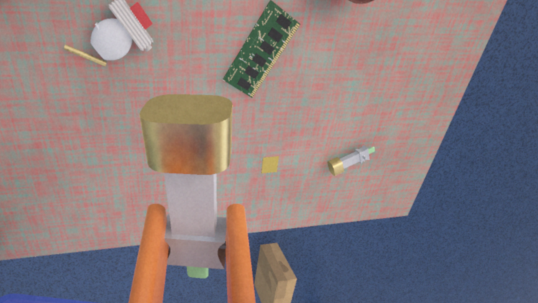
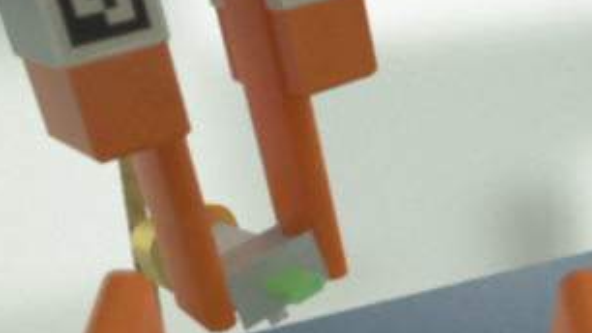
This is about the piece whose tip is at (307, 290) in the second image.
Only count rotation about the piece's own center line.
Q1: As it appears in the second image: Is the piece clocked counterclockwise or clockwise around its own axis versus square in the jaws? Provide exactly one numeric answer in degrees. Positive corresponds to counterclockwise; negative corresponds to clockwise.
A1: 6.7
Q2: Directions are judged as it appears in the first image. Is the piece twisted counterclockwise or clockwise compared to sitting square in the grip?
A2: Clockwise
